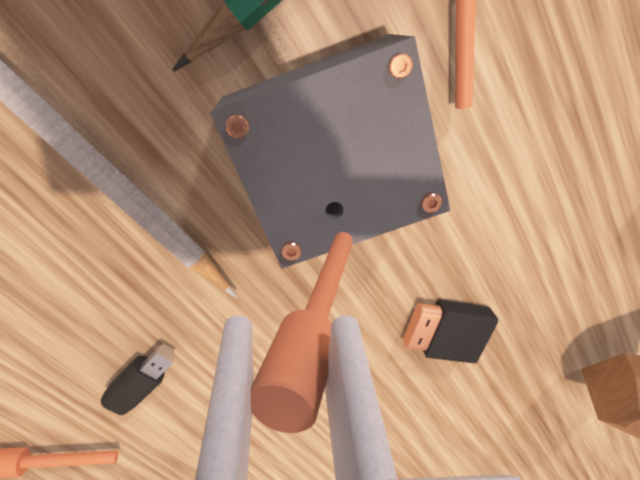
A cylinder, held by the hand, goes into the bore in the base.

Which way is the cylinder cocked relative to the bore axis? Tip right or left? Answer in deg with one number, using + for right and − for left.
17.5
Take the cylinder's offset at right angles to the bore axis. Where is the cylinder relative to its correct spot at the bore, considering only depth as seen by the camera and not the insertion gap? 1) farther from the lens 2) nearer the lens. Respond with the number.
1
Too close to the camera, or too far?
Too far.
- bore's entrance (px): x=334, y=210
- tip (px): x=343, y=240
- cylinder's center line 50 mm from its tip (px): x=299, y=359
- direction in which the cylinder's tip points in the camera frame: [0.22, -0.46, 0.86]
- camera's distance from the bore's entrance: 12.8 cm
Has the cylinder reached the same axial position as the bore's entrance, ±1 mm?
no
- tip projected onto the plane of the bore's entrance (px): x=340, y=229
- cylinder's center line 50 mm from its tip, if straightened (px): x=380, y=360
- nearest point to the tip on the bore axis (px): x=337, y=220
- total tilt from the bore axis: 18.0°
